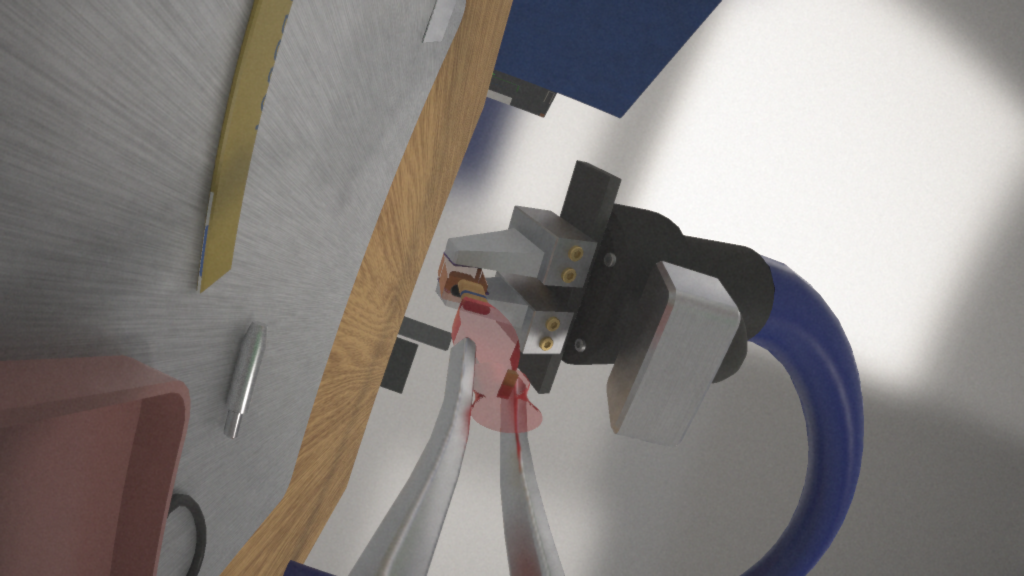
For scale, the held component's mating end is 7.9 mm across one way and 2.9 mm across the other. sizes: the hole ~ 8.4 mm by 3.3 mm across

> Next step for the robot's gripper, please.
Twist the held component 3° anticlockwise, as seen from its back end. Shift the held component 2.2 mm to the left and 4.3 mm further from the camera. Then guide it straight in.

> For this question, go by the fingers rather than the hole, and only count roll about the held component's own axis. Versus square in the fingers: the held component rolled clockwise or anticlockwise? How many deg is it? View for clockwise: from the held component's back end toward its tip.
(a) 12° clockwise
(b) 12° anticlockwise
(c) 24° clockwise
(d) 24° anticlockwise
d

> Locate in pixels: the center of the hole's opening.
(464, 292)

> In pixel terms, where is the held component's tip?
(470, 285)

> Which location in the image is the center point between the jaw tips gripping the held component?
(489, 362)

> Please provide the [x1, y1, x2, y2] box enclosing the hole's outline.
[451, 285, 477, 299]

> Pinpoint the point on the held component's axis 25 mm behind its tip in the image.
(480, 323)

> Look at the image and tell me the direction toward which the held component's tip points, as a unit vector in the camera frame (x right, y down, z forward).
[-0.17, -0.39, 0.90]

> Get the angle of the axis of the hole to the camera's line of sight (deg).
24

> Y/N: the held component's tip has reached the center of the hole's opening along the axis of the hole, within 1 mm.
No

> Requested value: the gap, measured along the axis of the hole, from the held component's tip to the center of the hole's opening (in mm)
5.9

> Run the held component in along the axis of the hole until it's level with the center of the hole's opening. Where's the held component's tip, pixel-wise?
(468, 278)

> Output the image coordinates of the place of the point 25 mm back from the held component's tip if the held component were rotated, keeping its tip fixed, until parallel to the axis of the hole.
(480, 323)
